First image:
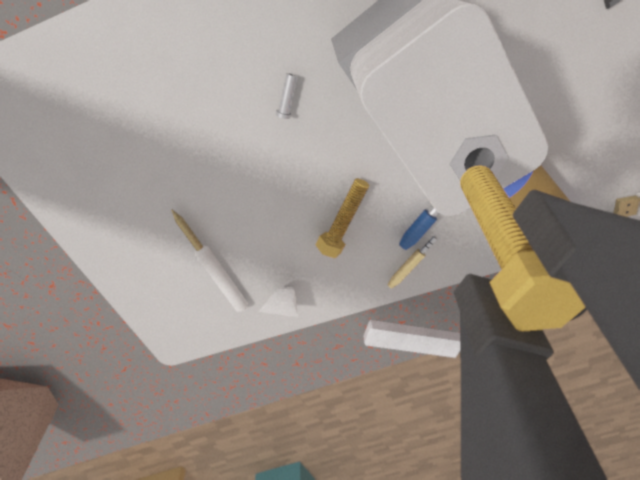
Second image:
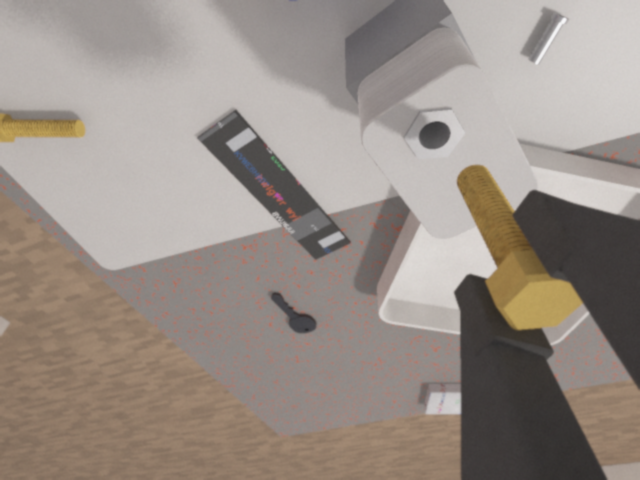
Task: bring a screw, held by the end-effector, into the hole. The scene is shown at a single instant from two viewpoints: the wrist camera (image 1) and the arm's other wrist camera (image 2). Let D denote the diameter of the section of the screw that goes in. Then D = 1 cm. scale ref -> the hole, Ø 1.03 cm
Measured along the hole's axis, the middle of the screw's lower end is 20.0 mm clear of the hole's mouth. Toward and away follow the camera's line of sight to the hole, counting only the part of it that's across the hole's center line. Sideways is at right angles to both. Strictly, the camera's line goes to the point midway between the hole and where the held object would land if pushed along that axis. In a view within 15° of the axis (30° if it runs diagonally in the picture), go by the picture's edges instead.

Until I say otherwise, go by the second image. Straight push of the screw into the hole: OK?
No. Tilt the screw's back end 3.7 degrees left and 3.1 degrees to the far side, pivoting on its tip. Shift the screw 6 mm left and 7 mm to the near side. Then guide it straight in.
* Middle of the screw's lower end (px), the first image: [476, 179]
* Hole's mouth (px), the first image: [479, 161]
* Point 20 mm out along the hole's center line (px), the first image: [502, 188]
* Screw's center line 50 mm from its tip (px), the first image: [546, 303]
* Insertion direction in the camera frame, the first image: [-0.03, -0.55, 0.83]
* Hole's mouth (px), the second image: [434, 135]
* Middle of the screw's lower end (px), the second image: [472, 178]
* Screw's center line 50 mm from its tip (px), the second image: [541, 302]
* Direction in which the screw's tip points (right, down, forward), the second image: [0.00, -0.61, 0.79]
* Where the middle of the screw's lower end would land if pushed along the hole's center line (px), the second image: [458, 144]
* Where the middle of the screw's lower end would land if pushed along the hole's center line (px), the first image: [456, 153]
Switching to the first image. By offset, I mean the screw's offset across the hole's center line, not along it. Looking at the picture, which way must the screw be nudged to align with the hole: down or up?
Down
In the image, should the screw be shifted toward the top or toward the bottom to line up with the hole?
Toward the bottom
